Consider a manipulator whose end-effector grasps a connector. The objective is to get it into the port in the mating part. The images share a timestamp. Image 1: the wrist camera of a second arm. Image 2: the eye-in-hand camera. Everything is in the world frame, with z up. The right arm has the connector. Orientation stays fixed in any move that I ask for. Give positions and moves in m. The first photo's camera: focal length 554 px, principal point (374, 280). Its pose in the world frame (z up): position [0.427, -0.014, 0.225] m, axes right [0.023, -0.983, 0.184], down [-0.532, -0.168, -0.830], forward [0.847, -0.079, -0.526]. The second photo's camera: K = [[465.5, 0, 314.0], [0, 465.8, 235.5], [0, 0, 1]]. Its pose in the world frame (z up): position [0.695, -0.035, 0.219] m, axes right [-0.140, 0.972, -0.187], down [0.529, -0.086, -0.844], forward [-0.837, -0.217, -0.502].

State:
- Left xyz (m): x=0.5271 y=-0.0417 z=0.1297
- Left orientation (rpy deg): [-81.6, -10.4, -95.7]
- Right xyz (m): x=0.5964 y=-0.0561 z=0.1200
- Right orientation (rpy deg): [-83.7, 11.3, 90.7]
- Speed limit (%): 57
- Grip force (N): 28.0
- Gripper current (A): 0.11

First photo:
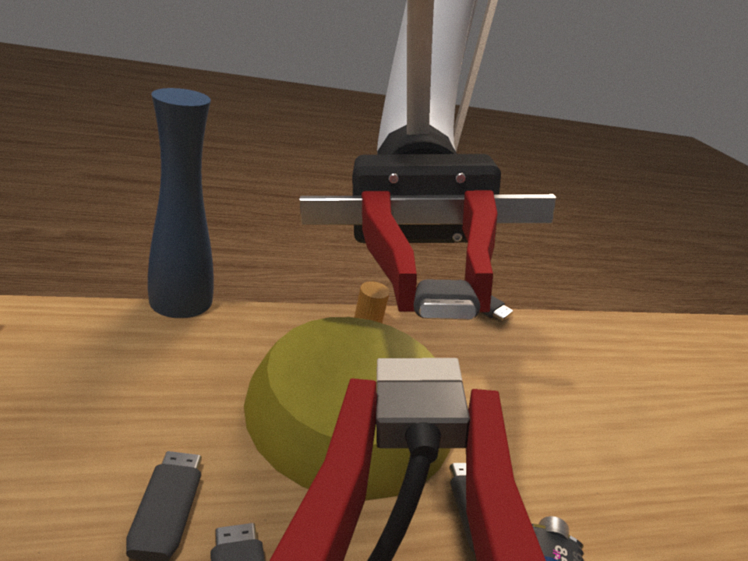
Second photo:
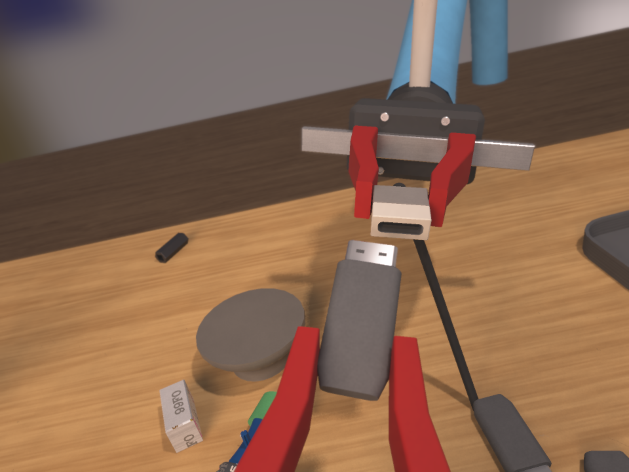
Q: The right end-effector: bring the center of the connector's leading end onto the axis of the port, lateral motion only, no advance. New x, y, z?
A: x=0.5959 y=-0.0474 z=0.1119
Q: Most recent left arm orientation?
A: [-81.6, -10.4, -95.7]
